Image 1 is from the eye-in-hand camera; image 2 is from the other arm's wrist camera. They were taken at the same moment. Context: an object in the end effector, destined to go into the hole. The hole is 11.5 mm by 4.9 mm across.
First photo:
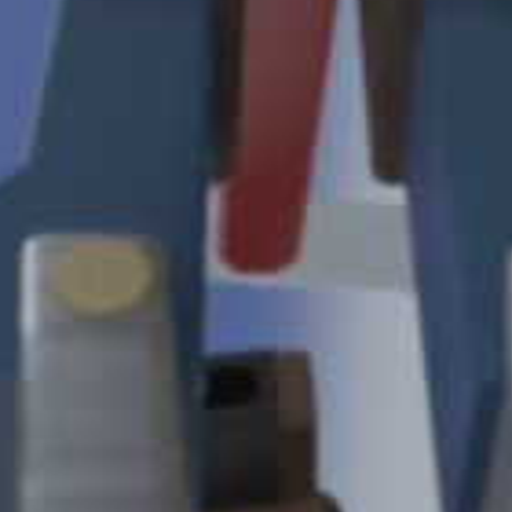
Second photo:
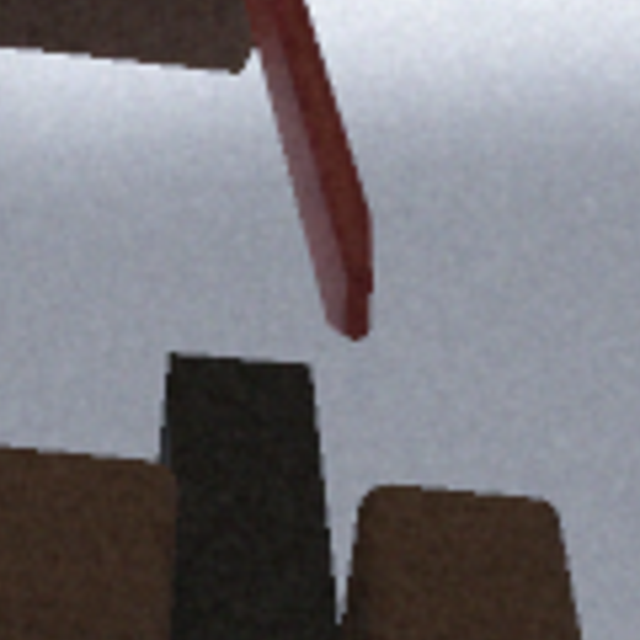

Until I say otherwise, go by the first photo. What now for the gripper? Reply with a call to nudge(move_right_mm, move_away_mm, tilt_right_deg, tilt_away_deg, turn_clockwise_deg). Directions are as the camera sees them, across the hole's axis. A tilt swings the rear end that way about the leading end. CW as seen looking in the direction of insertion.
nudge(-6.0, -8.2, -3, 5, -5)
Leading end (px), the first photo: [256, 266]
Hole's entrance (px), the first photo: [208, 388]
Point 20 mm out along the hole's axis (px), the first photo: [201, 299]
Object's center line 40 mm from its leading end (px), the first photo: [276, 76]
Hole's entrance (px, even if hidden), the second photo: [227, 464]
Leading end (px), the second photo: [358, 302]
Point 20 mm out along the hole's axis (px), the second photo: [220, 316]
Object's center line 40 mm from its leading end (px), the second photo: [284, 38]
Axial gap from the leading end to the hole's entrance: 11.3 mm
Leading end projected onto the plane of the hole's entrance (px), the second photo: [370, 386]
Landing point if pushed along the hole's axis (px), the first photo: [258, 316]

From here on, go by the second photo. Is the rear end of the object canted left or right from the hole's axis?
Left

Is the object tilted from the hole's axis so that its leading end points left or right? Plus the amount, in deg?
Right, 4.0°
